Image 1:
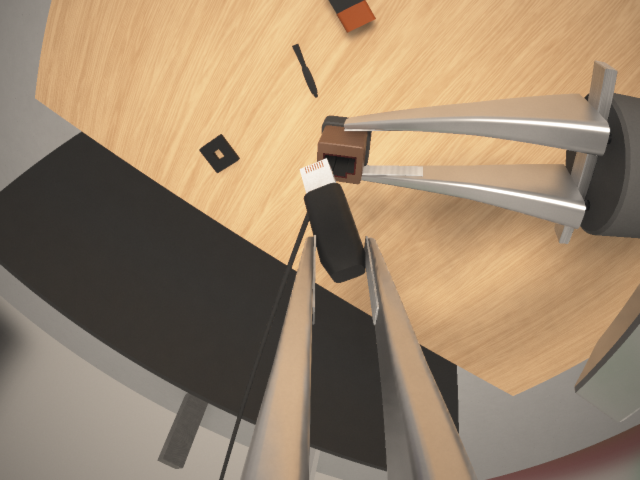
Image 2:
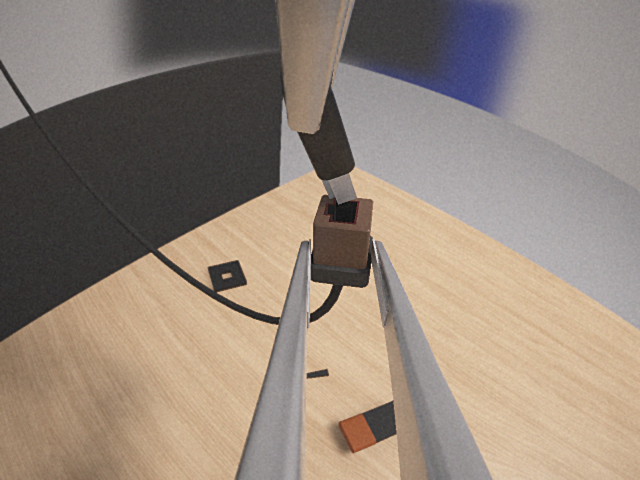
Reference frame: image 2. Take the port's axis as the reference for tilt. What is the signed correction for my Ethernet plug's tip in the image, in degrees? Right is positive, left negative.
-13.7°
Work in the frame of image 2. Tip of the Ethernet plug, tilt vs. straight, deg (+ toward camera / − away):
-24.0°
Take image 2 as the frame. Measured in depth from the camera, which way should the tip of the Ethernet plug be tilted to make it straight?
Toward the camera
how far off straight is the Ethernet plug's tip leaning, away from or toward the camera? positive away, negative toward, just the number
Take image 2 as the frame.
+24.0°
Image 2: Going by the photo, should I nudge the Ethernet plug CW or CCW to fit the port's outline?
Nudge it 19.7° CW.
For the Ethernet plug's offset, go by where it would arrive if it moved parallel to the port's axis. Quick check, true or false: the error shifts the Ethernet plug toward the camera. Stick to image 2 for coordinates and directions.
False
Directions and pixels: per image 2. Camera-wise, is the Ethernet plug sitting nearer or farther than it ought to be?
farther
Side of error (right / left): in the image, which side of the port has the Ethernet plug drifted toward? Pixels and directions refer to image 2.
Left
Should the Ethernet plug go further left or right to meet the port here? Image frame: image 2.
right
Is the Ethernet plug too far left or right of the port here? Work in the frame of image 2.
left
